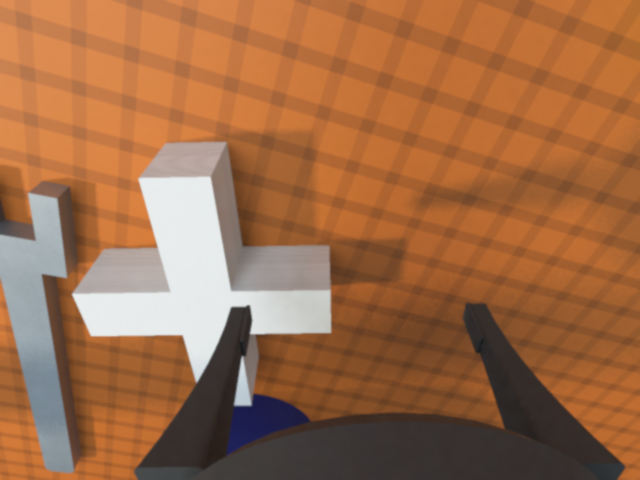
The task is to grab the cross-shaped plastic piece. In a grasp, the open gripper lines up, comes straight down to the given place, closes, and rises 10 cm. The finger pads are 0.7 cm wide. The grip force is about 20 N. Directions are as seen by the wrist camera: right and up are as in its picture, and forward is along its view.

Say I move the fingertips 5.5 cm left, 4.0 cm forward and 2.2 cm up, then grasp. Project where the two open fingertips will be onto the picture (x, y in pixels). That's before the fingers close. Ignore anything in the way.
(132, 240) and (295, 238)

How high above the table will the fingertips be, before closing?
1.2 cm

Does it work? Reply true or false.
true
